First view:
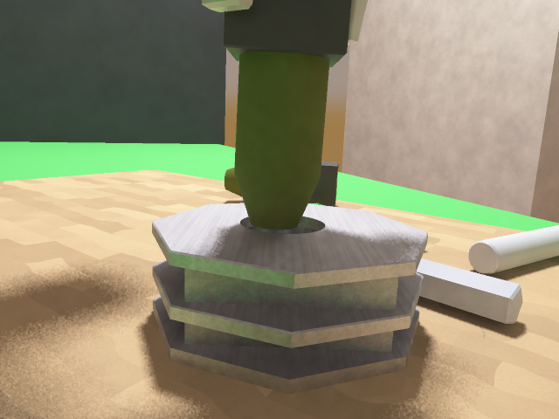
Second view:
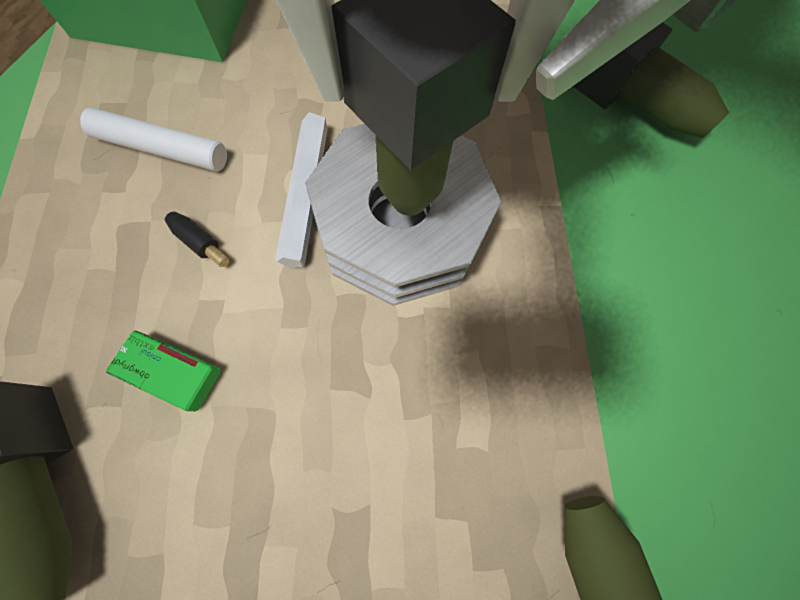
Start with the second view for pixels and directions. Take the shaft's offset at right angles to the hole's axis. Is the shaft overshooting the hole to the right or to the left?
right
